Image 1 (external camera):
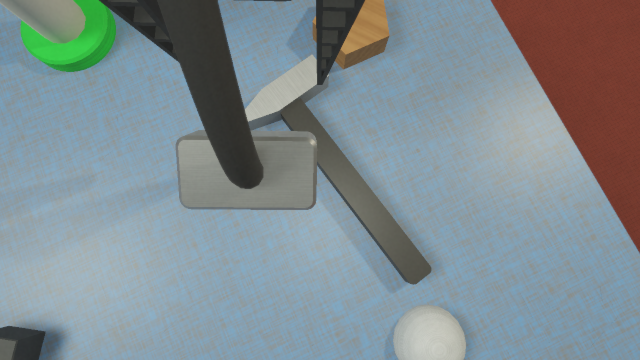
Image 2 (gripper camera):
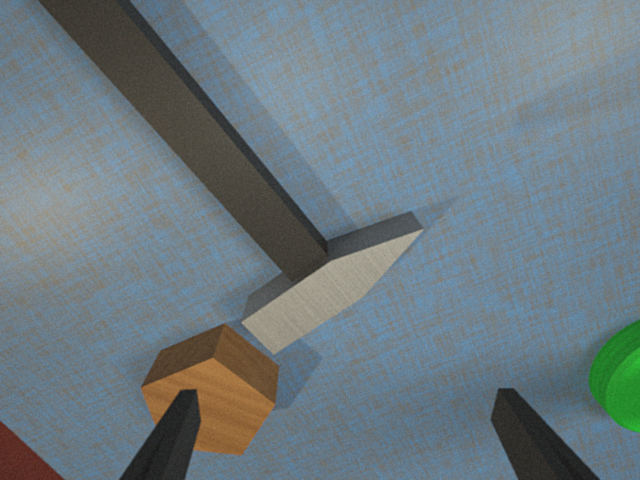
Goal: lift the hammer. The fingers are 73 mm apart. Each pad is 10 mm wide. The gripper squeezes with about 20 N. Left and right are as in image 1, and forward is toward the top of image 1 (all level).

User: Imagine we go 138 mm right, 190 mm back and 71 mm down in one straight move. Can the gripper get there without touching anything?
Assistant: Yes.
